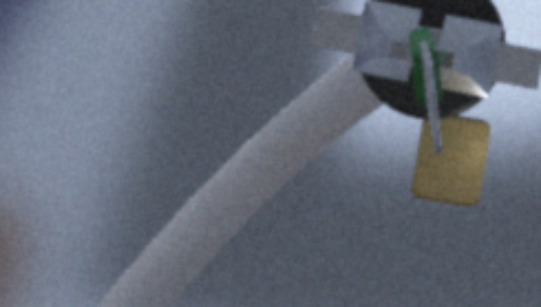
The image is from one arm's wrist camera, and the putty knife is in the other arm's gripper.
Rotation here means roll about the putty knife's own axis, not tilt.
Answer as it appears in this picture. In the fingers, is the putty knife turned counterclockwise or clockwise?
Counterclockwise
